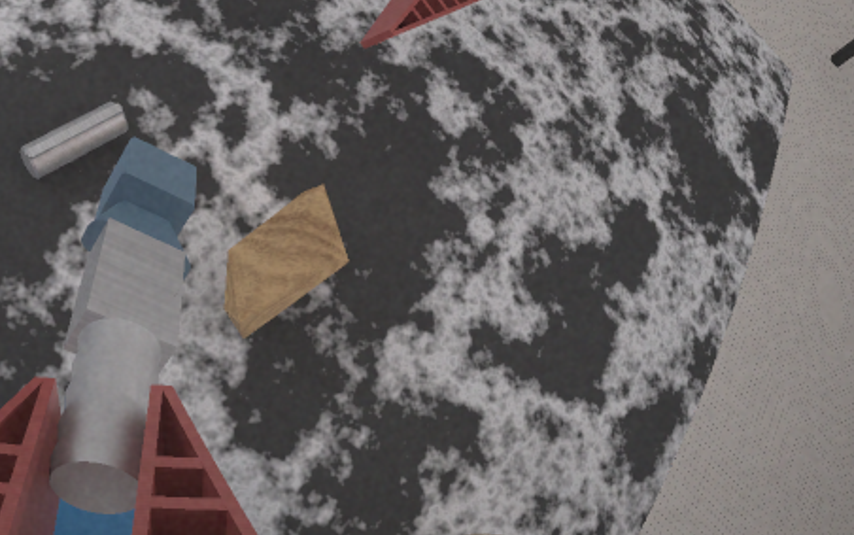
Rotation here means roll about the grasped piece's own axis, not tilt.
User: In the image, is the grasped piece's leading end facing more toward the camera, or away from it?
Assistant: away
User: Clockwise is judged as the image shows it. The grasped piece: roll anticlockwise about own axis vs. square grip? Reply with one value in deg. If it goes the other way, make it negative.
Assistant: -27
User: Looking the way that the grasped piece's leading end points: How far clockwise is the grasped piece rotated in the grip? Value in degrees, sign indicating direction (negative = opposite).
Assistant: 27
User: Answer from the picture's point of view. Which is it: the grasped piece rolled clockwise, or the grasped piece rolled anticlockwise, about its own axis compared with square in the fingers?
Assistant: clockwise
